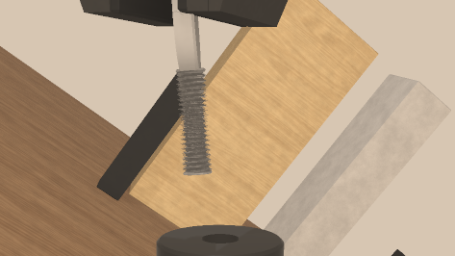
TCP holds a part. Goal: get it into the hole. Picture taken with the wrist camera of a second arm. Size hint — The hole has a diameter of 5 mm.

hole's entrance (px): x=220, y=238
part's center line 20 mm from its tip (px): x=186, y=16
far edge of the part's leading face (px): x=197, y=172
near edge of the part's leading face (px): x=197, y=175
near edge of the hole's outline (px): x=220, y=243
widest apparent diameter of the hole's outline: 38 px
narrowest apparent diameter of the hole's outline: 10 px
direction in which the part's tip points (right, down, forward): [0.06, 0.99, 0.15]
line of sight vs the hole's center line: 76°
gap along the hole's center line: 8 mm
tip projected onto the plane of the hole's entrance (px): x=197, y=232
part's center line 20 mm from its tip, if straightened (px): x=197, y=15
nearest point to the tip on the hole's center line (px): x=220, y=177
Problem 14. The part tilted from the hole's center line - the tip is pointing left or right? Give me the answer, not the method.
right
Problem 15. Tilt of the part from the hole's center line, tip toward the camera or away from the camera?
toward
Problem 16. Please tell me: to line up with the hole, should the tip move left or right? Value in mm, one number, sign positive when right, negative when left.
3
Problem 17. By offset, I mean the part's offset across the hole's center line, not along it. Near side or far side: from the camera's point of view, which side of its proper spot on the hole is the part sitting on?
Far side
